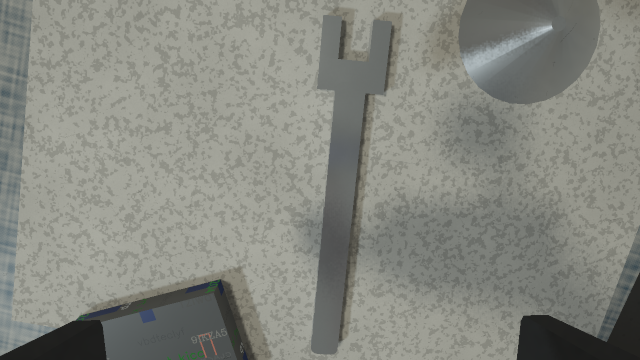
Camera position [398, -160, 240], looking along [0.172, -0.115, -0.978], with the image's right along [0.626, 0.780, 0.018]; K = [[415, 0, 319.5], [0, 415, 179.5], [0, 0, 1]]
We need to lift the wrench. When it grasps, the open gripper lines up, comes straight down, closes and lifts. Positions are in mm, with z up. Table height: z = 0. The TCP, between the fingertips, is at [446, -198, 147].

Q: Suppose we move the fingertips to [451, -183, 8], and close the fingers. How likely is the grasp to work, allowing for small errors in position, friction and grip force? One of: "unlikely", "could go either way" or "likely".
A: could go either way

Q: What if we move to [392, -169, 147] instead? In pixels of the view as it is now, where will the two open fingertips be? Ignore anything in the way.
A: [23, 100] and [494, 99]
